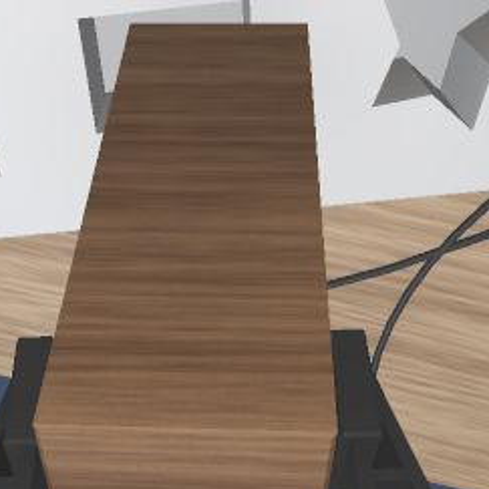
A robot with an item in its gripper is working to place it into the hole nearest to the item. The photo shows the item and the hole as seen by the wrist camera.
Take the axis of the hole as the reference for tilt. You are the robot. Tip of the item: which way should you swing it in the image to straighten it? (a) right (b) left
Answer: b

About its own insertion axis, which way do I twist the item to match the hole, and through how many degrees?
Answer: Counterclockwise, through 4 degrees.

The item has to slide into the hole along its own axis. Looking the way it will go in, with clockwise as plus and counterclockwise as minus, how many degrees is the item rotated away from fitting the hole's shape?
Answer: +4°

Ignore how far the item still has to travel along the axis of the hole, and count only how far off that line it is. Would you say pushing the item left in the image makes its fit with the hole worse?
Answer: No

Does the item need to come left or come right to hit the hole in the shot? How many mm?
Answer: Left, 11.3 mm

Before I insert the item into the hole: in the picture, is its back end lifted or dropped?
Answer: Dropped

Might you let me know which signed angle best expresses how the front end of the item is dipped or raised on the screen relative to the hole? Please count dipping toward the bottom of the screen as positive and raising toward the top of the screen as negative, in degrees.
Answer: -10°
